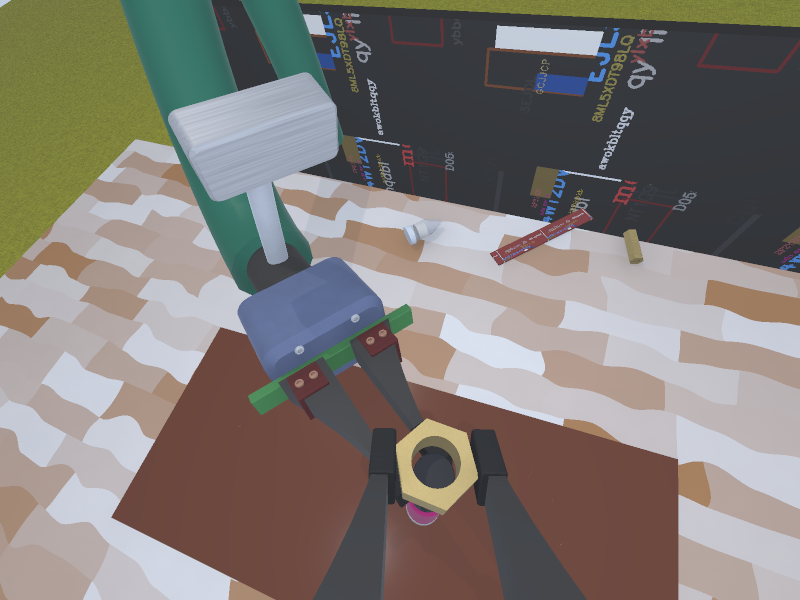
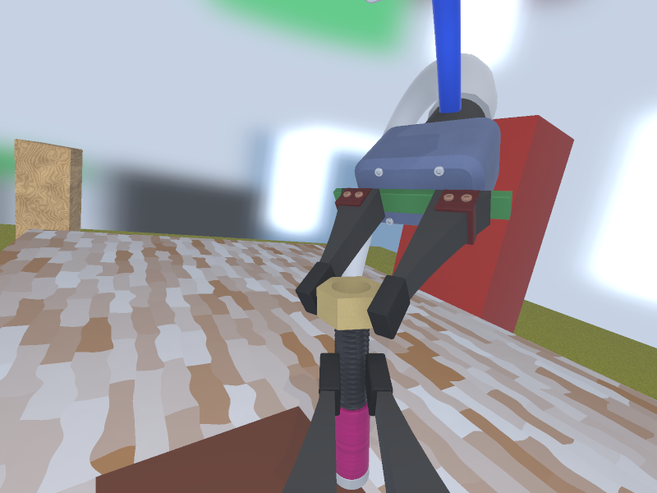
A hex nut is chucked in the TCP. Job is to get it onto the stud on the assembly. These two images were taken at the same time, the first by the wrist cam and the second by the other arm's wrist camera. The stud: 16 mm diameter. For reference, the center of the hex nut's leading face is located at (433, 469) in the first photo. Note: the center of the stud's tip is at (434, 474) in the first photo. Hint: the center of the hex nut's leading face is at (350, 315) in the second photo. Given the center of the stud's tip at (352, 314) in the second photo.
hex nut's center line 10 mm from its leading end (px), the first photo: (435, 463)
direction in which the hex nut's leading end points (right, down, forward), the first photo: [0.00, 0.59, 0.81]
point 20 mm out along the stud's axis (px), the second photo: (352, 271)
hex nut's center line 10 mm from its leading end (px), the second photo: (351, 294)
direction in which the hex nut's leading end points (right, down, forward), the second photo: [0.01, 0.97, 0.23]
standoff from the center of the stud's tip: 0.2 mm
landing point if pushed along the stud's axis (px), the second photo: (350, 315)
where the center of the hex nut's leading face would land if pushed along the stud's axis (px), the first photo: (433, 469)
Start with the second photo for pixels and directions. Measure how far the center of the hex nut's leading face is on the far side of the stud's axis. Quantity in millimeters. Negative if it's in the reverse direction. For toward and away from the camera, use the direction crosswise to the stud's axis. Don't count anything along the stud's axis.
-1.5
